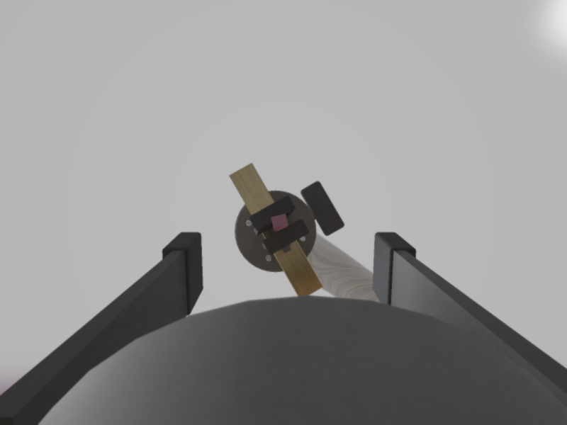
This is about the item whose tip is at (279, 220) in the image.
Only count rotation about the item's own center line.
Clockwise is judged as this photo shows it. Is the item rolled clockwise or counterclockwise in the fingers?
clockwise
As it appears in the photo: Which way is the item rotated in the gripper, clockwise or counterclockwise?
clockwise
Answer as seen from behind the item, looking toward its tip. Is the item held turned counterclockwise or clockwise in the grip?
counterclockwise
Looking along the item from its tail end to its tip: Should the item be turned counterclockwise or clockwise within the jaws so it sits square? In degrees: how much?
16° clockwise
